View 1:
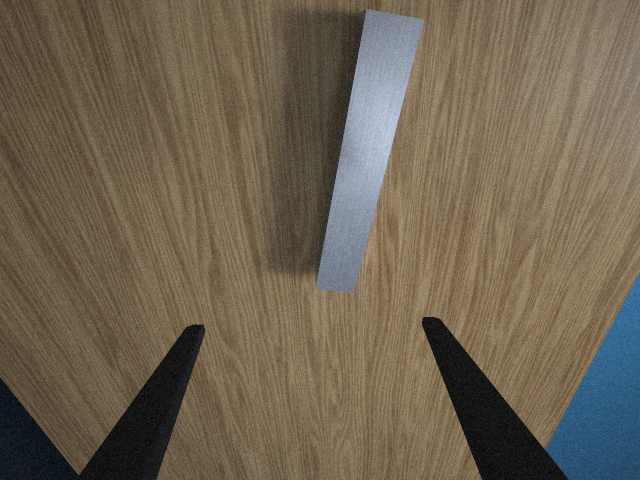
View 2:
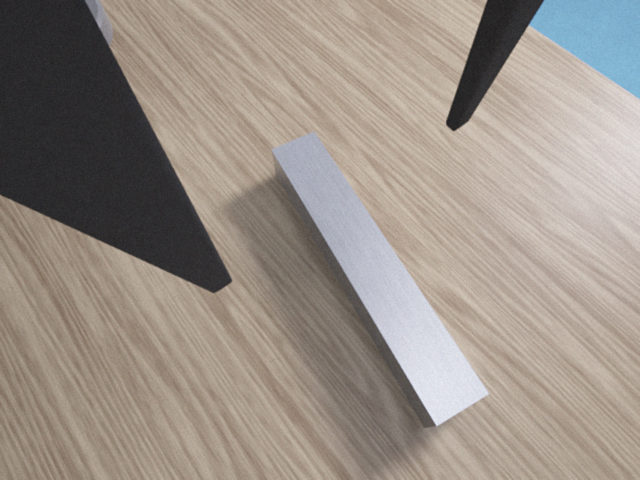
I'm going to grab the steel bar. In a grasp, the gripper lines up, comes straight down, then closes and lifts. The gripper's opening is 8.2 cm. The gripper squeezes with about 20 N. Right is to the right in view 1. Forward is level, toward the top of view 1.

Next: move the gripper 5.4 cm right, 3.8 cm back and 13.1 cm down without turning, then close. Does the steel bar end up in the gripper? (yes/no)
no

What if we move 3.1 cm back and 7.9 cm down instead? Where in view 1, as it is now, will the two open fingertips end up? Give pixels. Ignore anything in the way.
[246, 271] and [377, 267]

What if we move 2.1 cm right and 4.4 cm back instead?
[269, 399] and [453, 392]

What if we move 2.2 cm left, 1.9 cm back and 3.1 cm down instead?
[181, 310] and [351, 304]

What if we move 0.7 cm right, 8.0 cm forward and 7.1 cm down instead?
[232, 74] and [419, 72]
